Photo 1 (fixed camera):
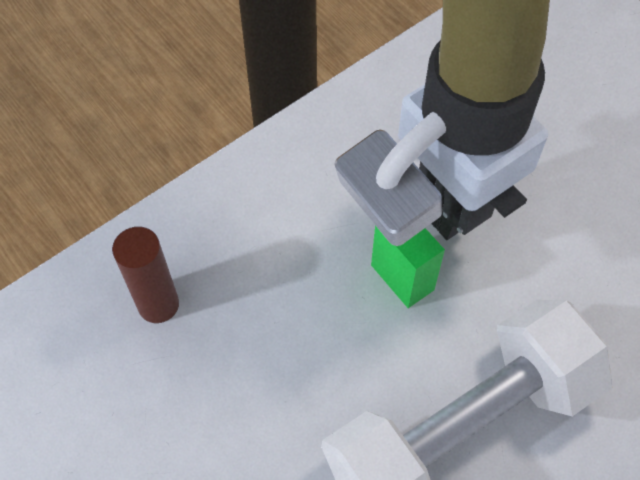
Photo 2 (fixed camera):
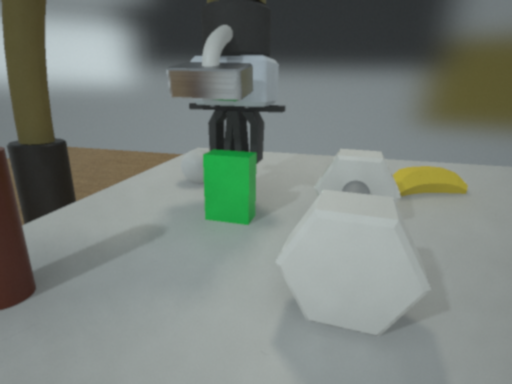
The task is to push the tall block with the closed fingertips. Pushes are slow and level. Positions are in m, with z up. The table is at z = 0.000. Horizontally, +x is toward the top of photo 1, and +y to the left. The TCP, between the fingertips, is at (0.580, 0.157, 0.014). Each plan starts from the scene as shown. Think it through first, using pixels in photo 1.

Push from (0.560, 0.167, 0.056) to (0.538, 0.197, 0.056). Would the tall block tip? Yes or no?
Center of mass: (406, 257)
Path: (442, 217) to (400, 245)
The push is 0.056 m up, and the edge of the base is 0.012 m past the center of mass.
Tipping takes table friction over about 0.2, and most tables have more.
Answer: Yes

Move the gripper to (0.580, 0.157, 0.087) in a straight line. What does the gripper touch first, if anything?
Path of the gripper's tip: (448, 222) to (461, 167)
Height above the table: 0.014 m to 0.087 m
Nothing is in the way.
Answer: Nothing
